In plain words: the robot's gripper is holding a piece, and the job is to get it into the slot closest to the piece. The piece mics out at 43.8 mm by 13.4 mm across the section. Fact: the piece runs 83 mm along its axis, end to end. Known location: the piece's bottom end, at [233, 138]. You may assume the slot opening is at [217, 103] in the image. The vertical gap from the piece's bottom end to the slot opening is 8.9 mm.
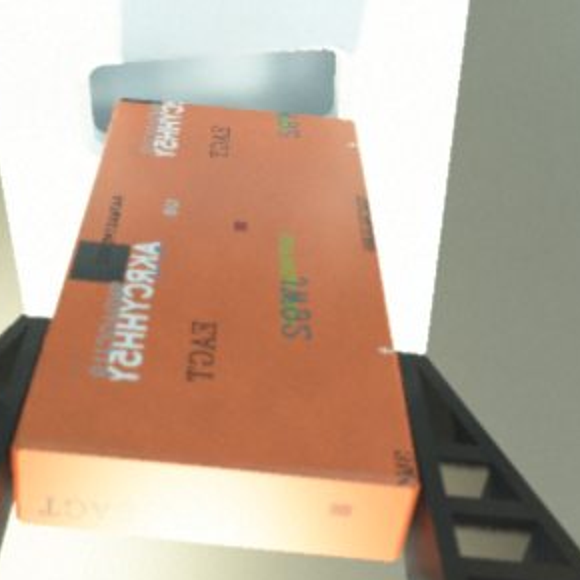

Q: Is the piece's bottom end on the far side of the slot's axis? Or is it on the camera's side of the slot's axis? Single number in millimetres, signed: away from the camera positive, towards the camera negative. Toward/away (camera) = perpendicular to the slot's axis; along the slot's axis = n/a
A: 3.1
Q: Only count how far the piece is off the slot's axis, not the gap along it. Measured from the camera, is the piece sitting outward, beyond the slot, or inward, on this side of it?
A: Outward
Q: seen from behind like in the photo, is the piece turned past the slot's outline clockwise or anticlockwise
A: clockwise
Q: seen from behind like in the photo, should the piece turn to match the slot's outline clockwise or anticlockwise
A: anticlockwise
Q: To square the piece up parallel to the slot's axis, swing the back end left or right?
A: right
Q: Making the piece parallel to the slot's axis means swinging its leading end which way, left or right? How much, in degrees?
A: left, 7.9°
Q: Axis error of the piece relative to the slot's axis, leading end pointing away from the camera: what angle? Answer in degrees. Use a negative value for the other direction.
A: 3.8
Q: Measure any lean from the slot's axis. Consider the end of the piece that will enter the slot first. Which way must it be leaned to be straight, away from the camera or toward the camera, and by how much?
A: Toward the camera, 3.8°
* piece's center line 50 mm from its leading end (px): [222, 311]
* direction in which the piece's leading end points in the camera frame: [0.06, -0.50, 0.87]
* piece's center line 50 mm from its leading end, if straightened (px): [275, 321]
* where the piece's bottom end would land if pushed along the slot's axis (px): [228, 114]
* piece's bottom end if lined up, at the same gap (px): [222, 126]
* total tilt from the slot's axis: 8.8°
